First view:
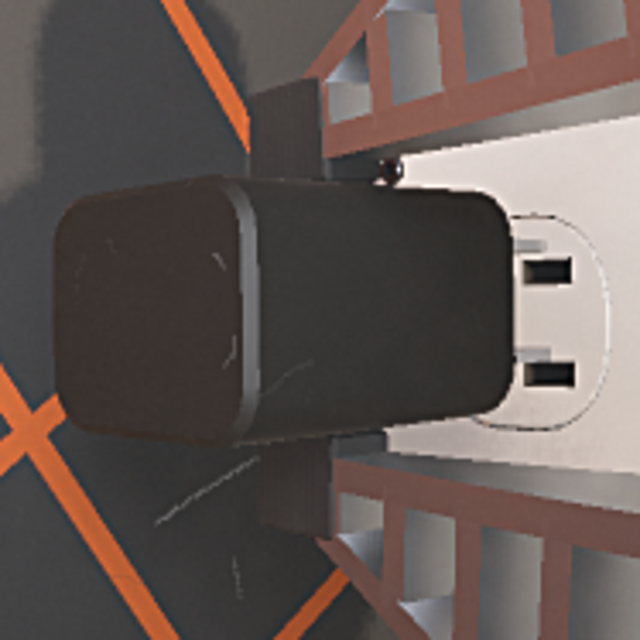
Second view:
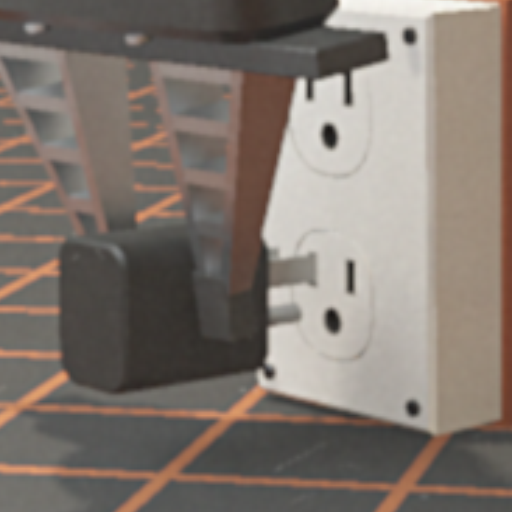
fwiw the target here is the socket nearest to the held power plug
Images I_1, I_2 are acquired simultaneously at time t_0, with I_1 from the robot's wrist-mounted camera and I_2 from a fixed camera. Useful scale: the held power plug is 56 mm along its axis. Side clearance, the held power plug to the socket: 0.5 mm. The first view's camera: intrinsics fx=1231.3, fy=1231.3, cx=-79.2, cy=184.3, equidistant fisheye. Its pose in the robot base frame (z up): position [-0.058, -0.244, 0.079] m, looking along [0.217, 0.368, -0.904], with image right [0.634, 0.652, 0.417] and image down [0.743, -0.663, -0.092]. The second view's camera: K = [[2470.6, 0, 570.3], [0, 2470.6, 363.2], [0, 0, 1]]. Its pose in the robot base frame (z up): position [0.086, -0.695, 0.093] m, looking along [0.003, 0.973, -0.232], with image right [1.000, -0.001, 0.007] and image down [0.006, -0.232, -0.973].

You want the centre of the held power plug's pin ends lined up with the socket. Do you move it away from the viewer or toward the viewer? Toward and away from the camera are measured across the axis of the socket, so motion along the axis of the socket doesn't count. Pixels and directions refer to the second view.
Toward

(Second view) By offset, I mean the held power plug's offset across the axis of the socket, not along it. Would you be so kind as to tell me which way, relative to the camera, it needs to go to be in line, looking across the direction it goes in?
Toward the camera

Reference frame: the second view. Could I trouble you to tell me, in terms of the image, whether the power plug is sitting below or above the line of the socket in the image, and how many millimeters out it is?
Above, 3.4 mm

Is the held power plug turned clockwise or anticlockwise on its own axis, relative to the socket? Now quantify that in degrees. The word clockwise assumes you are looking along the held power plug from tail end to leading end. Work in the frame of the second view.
0 degrees
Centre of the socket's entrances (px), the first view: (516, 323)
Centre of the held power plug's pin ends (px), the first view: (496, 302)
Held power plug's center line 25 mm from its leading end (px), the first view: (361, 307)
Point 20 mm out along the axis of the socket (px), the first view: (414, 332)
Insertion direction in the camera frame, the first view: [0.91, 0.02, 0.42]
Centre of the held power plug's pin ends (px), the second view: (297, 286)
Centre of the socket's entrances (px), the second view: (332, 295)
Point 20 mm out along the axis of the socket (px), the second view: (263, 309)
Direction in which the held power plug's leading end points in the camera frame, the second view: [0.69, -0.13, 0.71]
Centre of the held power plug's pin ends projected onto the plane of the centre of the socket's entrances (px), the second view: (322, 281)
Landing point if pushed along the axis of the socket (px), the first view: (532, 299)
